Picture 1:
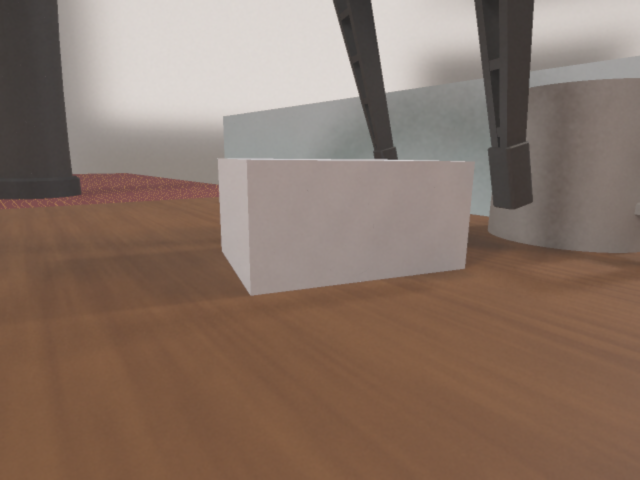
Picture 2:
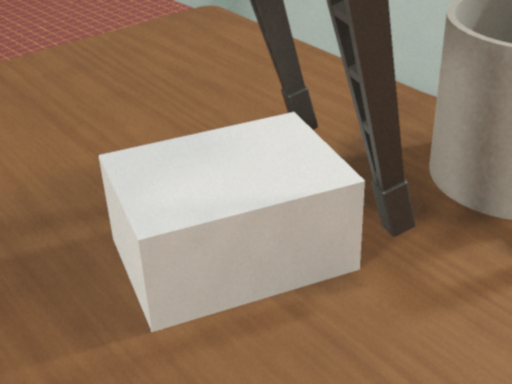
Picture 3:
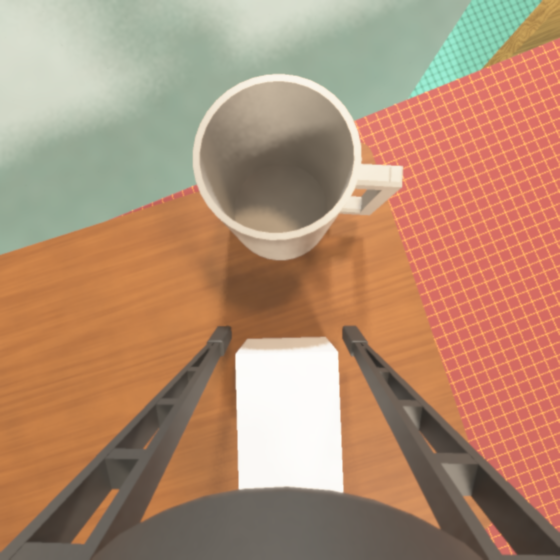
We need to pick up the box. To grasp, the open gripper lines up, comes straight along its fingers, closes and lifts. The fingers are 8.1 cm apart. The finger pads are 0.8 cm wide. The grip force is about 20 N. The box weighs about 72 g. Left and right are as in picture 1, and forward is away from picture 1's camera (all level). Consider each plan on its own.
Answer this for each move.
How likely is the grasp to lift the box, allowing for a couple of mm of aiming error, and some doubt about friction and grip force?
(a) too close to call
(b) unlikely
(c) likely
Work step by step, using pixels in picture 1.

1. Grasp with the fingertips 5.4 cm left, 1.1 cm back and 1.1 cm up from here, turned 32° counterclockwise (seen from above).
Open fingertips: (271, 169) and (413, 175)
Their height above the table: 4.0 cm
Way in: a finger hits the box at (421, 162).
Answer: b

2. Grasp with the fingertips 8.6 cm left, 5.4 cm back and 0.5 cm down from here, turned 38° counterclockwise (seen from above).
Open fingertips: (177, 209) and (347, 230)
Their height above the table: 2.4 cm
Way in: clear.
The fingers overlap it by 2.3 cm from their tips.
They meet a corner or a slope.
That's too steep for friction to hold.
Answer: b

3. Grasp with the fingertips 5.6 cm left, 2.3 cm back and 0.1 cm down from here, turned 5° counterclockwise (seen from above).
Open fingertips: (295, 191) and (382, 211)
Their height above the table: 2.8 cm
Way in: clear.
The fingers overlap it by 1.9 cm from their tips.
Width at the pads: 6.7 cm
Once gripped, the pads press on it head-on.
Weight: about 72 g
Center of mass: (335, 210)
The pads can hold that.
Answer: c

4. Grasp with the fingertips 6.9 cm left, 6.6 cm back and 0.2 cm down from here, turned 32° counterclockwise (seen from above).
Open fingertips: (217, 206) and (404, 231)
Their height above the table: 2.7 cm
Way in: clear.
The fingers overlap it by 2.0 cm from their tips.
They meet a corner or a slope.
That's too steep for friction to hold.
Answer: b

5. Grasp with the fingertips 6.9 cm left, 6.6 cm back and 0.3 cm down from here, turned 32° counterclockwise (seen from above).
Open fingertips: (217, 209) and (404, 236)
Their height above the table: 2.6 cm
Way in: clear.
The fingers overlap it by 2.2 cm from their tips.
They meet a corner or a slope.
That's too steep for friction to hold.
Answer: b

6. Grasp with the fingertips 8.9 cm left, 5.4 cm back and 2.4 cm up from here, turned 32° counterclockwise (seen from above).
Open fingertips: (174, 140) and (331, 135)
Their height above the table: 5.3 cm
Way in: clear.
Between the pads: nothing. They close 0.6 cm short of it.
Answer: b

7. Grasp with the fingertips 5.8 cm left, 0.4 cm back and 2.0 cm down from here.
Open fingertips: (300, 220) and (360, 251)
Their height above the table: 0.9 cm
Way in: a finger hits the box at (337, 160).
Answer: b

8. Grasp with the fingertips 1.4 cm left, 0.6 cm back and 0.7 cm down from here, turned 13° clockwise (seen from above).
Open fingertips: (388, 199) and (450, 221)
Their height above the table: 2.2 cm
Way in: clear.
The fingers overlap it by 2.5 cm from their tips.
Width at the pads: 7.0 cm
Once gripped, the pads press on it about 10° from head-on.
Weight: about 72 g
Center of mass: (335, 210)
The pads can hold that.
Answer: c
